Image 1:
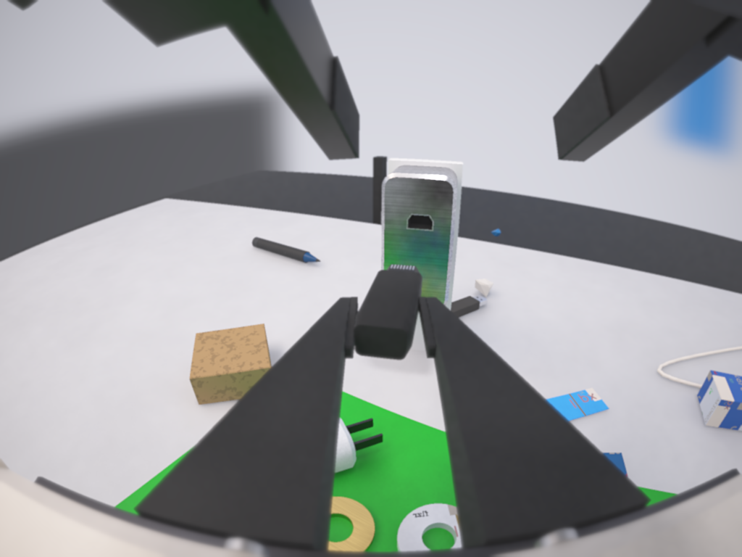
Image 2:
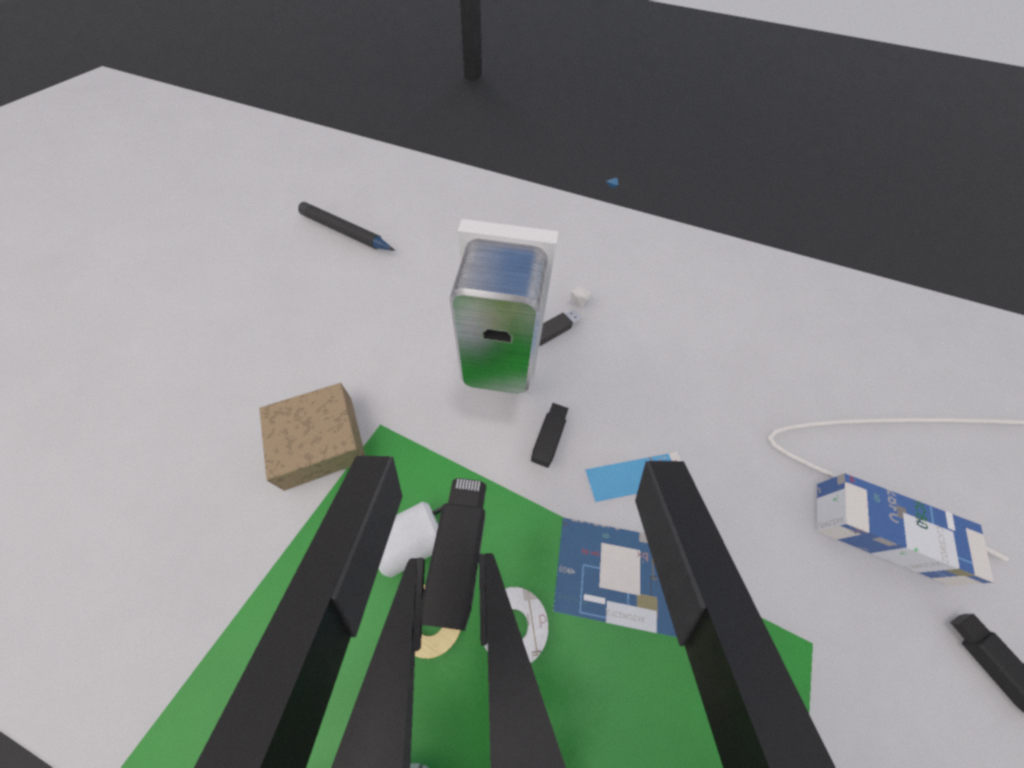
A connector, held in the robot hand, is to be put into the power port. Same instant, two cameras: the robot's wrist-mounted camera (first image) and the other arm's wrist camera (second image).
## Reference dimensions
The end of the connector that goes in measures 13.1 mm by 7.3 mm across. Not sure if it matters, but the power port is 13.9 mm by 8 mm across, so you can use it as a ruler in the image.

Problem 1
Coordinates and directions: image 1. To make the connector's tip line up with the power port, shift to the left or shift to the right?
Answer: left
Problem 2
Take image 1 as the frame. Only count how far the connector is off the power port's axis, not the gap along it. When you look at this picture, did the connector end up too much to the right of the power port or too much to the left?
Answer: right
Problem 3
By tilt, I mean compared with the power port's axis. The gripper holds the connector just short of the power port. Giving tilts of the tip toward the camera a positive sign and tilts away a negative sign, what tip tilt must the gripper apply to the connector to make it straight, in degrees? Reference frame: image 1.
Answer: +3°
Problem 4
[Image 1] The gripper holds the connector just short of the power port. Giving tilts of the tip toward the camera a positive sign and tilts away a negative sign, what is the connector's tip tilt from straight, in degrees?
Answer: -3°
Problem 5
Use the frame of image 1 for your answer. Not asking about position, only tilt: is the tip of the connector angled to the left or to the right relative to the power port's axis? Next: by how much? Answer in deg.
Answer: 1° left
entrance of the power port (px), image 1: (420, 222)
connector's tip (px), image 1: (403, 274)
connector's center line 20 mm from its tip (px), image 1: (395, 297)
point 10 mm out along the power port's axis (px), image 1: (418, 227)
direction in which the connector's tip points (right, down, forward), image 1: [0.18, -0.36, 0.91]
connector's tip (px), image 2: (469, 482)
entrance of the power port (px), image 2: (497, 335)
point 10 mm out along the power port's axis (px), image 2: (493, 351)
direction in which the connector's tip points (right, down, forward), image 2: [0.11, -0.82, 0.56]
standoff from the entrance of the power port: 74 mm
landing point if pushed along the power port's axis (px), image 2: (500, 333)
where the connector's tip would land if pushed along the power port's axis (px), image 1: (422, 219)
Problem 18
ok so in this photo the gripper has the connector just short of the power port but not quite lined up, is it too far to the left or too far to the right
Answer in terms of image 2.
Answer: too far to the right
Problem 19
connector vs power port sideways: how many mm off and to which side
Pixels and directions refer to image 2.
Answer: 1 mm, right
